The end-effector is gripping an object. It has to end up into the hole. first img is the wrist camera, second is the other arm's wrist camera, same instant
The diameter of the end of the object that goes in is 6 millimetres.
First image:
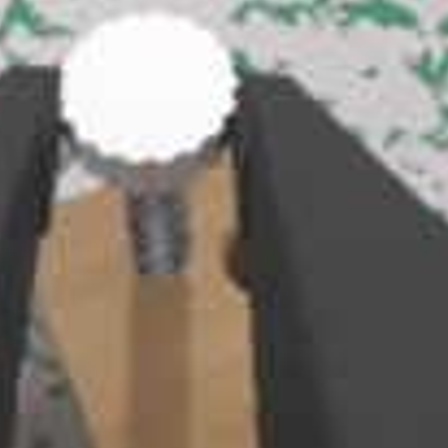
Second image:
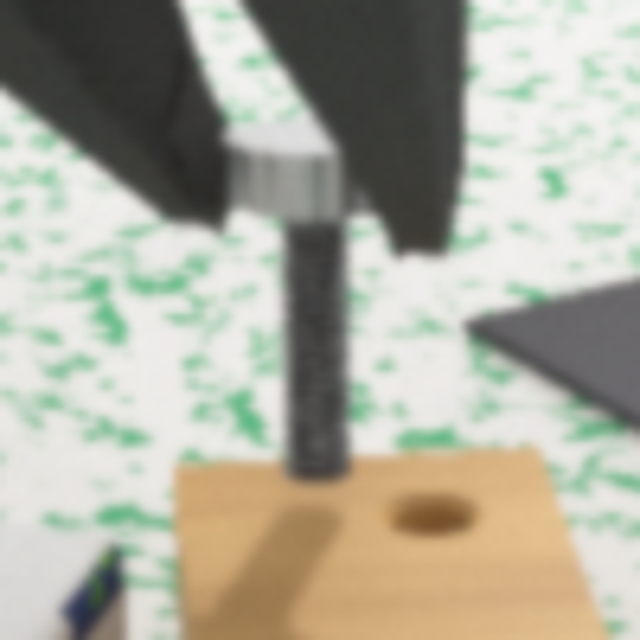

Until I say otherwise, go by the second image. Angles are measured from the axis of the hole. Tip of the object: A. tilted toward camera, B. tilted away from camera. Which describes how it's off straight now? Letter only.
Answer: A

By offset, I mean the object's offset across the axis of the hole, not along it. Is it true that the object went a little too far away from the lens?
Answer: Yes

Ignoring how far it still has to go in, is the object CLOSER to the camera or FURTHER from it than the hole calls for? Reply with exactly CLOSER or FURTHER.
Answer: FURTHER

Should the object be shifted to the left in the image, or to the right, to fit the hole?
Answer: It should be shifted to the right.
